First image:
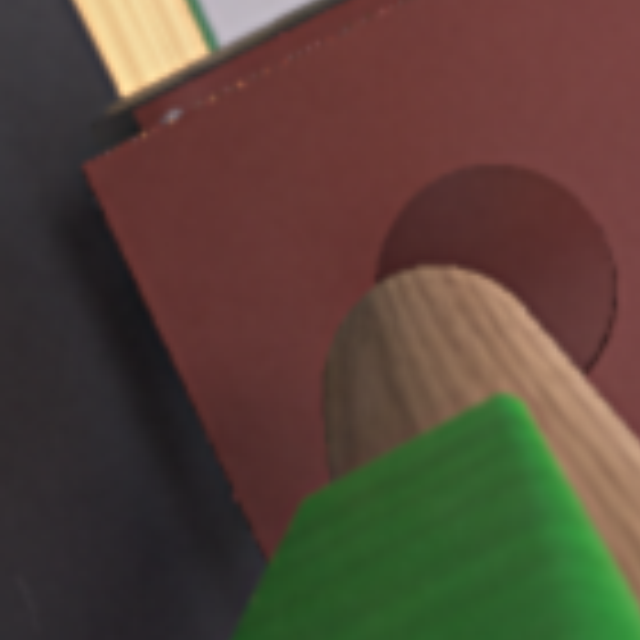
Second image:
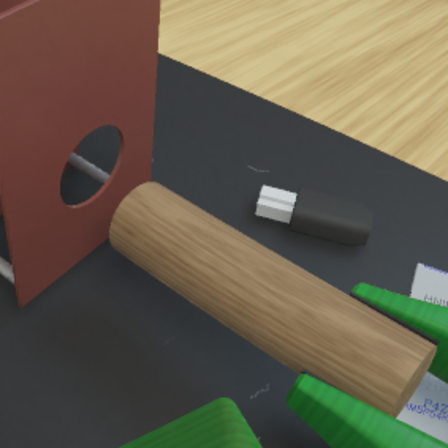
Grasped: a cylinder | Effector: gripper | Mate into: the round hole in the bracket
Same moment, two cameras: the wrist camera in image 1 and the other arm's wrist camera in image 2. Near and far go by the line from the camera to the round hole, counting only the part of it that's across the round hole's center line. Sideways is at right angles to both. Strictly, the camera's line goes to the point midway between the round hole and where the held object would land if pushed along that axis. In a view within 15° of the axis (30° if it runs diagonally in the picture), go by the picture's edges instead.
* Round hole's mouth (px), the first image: x=496, y=288
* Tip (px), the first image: x=438, y=392
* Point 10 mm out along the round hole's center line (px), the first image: x=506, y=315
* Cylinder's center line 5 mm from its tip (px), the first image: x=444, y=405
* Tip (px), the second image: x=138, y=217
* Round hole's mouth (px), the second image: x=93, y=167
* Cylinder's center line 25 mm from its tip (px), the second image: x=194, y=253
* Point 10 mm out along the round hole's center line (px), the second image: x=115, y=180
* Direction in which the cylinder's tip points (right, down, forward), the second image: [-0.73, -0.39, 0.56]
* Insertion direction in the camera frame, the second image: [-0.78, -0.43, 0.45]
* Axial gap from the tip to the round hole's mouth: 20.5 mm
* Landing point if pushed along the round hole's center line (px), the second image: x=93, y=188
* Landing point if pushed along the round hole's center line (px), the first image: x=426, y=325
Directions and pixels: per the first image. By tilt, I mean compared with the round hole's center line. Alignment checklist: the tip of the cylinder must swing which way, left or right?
right
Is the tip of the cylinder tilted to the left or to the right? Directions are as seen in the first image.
The tip is tilted to the left.
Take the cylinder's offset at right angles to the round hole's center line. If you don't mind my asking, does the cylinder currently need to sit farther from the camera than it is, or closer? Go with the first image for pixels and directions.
closer
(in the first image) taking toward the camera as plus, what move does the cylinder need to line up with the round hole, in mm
+2.1 mm
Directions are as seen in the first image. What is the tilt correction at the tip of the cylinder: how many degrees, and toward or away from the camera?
5.9° toward the camera
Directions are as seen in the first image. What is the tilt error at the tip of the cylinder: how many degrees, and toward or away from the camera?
5.9° away from the camera
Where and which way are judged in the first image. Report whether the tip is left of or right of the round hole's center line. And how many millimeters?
10.1 mm left
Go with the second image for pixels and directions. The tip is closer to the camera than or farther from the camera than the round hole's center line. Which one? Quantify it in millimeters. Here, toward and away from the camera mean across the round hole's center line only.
8.2 mm farther
